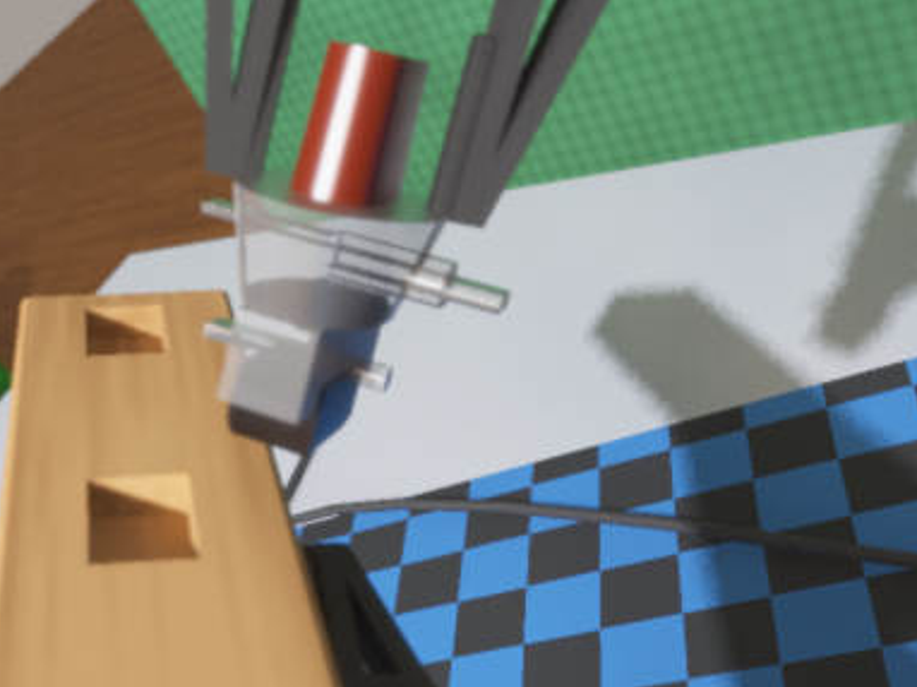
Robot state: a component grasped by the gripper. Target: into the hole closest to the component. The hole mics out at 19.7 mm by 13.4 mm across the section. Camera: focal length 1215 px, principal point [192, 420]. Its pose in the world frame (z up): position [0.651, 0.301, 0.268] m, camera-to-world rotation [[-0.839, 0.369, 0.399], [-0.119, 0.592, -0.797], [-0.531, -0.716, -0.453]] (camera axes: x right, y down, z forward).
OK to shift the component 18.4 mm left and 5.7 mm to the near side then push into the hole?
No. Swing the component's back end 12 degrees left and 10 degrees to the near side, pivoting on its leading end. Roll it 29 degrees counterclockwise, as seen from its back end. Then make that move, and slide it straight in.
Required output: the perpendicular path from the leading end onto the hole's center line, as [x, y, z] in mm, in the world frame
[14.6, 7.6, 10.0]
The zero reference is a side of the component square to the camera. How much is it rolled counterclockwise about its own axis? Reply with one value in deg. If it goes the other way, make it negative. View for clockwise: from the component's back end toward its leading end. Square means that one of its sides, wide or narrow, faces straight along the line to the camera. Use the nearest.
-15
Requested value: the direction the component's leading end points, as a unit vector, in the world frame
[0.64, 0.32, -0.70]
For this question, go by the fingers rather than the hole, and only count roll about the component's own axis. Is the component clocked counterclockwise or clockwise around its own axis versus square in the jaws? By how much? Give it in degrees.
25 degrees clockwise
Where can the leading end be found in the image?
[288, 430]
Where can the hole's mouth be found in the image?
[140, 516]
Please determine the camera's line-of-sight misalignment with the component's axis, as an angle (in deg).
72
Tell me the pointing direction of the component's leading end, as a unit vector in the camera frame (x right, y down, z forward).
[-0.20, 0.93, 0.31]
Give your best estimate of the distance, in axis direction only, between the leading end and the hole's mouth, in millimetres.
9.1
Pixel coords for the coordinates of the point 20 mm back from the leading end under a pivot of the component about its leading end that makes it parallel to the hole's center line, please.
[292, 280]
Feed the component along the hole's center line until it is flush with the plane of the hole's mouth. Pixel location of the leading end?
[286, 492]
